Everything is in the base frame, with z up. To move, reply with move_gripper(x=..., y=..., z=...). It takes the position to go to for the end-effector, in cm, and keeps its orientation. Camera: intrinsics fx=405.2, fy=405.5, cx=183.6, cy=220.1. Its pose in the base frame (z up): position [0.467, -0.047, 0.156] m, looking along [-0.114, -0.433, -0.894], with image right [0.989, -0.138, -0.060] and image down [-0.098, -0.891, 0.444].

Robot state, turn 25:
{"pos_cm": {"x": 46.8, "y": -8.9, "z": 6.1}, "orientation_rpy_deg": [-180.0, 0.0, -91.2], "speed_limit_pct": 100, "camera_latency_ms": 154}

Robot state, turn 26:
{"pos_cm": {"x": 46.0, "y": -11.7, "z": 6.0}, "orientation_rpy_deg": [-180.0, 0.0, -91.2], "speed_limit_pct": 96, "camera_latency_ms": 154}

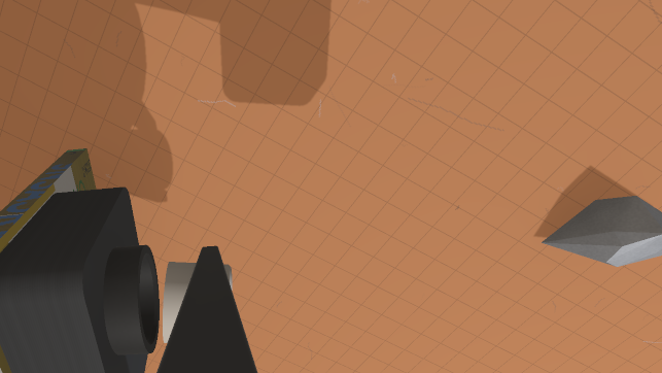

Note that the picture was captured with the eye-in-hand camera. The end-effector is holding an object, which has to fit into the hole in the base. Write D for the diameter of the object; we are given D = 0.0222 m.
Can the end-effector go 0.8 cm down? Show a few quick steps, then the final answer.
Now at {"x": 46.0, "y": -11.7, "z": 6.0}
Move by {"x": 0.0, "y": 0.0, "z": -0.8}
x: 46.0 + 0.0 = 46.0
y: -11.7 + 0.0 = -11.7
z: 6.0 - 0.8 = 5.2
Answer: move_gripper(x=46.0, y=-11.7, z=5.2)
